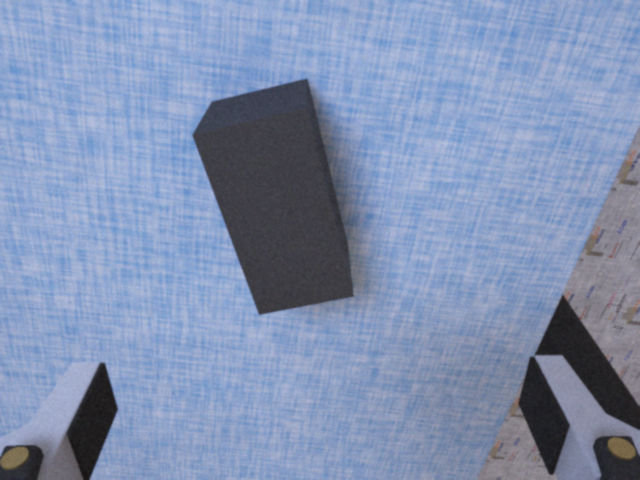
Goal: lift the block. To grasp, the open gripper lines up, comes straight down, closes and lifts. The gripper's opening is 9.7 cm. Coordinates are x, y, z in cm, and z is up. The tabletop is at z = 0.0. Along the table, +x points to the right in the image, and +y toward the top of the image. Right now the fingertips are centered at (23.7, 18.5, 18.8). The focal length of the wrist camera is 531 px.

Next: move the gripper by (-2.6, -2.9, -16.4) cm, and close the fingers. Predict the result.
It's held firmly, and lifts cleanly.
